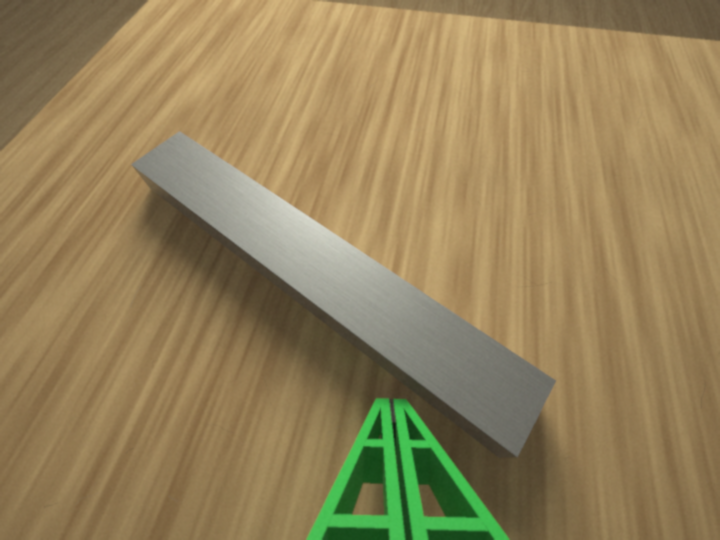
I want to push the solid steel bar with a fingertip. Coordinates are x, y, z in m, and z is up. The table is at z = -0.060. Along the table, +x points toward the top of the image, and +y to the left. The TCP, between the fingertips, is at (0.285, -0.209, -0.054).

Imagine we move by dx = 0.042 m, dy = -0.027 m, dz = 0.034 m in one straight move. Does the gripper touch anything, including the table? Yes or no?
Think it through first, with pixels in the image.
Path of the gripper's tip: (390, 411) to (463, 281)
Height above the table: 0.006 m to 0.040 m
After 0.009 m, a finger hits the solid steel bar at (415, 381).
Answer: Yes

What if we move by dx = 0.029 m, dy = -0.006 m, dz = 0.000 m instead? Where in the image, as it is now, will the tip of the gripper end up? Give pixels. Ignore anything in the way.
(400, 342)
